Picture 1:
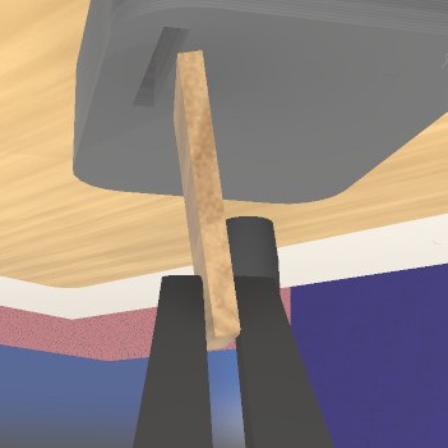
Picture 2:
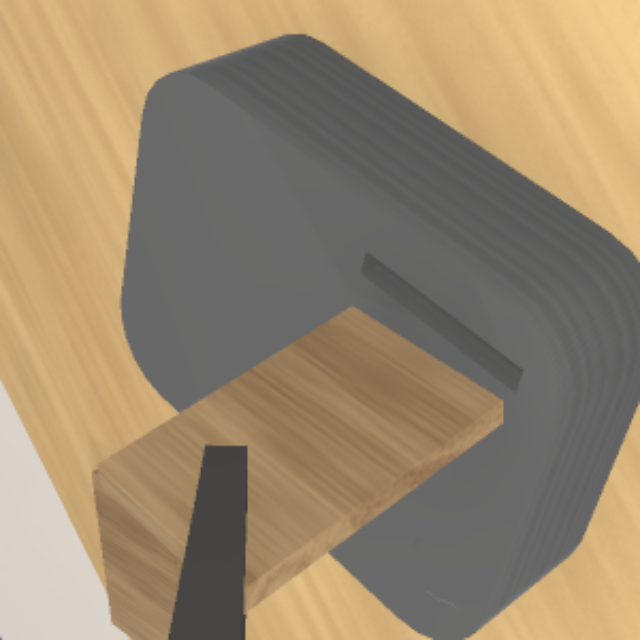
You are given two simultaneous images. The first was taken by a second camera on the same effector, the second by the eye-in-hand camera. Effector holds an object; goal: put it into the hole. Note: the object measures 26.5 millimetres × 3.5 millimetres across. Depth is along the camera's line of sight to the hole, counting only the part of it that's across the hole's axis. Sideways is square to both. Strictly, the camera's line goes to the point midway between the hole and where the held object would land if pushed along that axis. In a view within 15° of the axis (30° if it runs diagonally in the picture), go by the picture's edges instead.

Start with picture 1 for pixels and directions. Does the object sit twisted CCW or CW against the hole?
It sits twisted 11° CCW.
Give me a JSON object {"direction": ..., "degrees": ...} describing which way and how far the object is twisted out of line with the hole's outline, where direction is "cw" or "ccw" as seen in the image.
{"direction": "ccw", "degrees": 11}
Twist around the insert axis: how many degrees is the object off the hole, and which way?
11°, counterclockwise
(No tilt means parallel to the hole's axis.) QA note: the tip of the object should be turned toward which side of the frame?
Right
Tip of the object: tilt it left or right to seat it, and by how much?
Right by 8°
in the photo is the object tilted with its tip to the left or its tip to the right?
left
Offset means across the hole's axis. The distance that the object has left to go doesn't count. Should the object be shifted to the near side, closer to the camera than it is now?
No
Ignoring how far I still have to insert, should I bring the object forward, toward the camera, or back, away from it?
I should bring it back.
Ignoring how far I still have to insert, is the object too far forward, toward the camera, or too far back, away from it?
It's too far forward.
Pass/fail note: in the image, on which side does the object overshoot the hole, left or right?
Right
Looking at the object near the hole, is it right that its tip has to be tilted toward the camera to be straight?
No
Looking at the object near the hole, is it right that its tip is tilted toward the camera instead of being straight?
Yes
